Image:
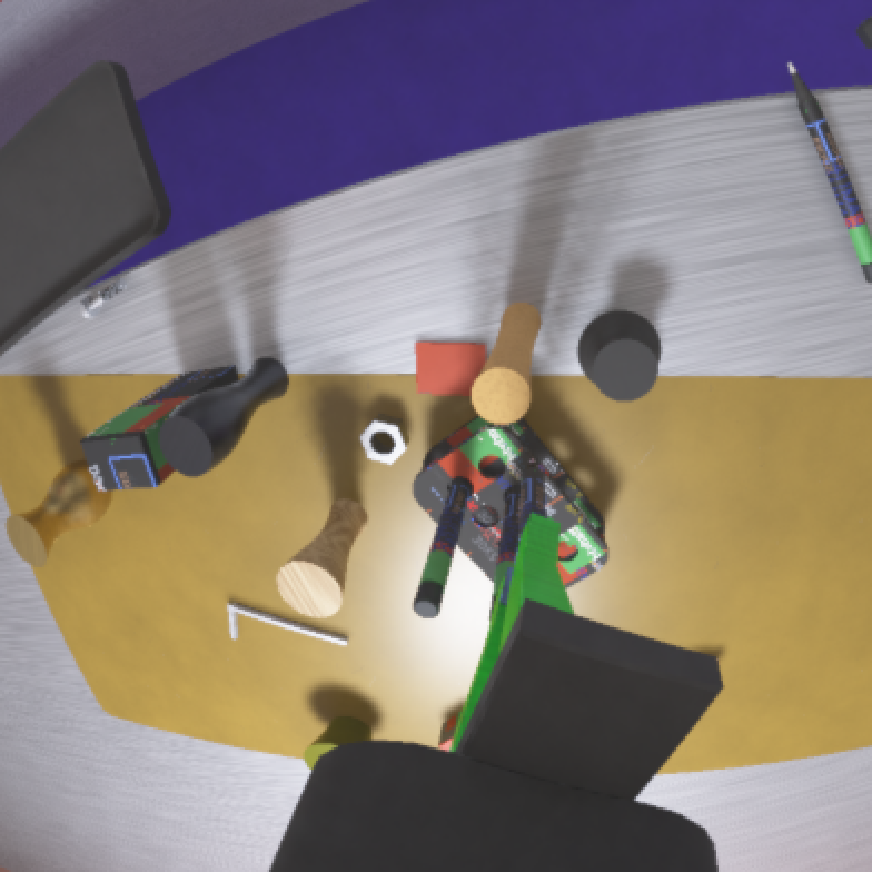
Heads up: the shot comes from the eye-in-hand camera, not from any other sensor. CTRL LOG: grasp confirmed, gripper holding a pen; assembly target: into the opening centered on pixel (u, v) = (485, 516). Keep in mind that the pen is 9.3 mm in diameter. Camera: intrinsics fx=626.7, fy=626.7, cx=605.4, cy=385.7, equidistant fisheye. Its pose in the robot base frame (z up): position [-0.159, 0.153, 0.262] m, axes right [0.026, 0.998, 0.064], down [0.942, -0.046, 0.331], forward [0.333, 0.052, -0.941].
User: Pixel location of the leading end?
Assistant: (532, 459)
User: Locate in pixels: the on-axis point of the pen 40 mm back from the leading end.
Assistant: (532, 504)
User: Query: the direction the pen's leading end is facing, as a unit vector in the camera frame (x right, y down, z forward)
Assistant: [-0.11, -0.28, 0.95]
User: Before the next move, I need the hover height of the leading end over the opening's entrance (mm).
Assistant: 7.2 mm
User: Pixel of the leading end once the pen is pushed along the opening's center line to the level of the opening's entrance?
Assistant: (533, 452)
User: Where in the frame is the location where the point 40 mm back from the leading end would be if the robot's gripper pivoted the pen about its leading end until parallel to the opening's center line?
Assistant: (528, 509)
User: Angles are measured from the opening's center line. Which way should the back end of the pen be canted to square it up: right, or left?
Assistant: It should be canted left.
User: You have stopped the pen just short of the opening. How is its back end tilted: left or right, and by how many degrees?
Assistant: Right, 2°
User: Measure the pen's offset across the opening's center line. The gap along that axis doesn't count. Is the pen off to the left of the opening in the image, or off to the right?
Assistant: It's off to the right.
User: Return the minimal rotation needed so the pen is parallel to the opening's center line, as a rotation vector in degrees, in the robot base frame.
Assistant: [3, 3, 0]
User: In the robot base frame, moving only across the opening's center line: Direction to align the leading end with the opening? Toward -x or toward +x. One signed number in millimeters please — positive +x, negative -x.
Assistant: 30.9
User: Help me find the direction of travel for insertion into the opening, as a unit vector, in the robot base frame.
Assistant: [0.00, 0.00, -1.00]
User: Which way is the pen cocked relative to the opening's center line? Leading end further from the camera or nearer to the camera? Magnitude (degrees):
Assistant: further, 3 degrees
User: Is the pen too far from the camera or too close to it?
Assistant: Too close to the camera, by 35.5 mm.
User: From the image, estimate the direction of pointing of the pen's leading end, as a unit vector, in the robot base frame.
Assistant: [0.05, -0.05, -1.00]
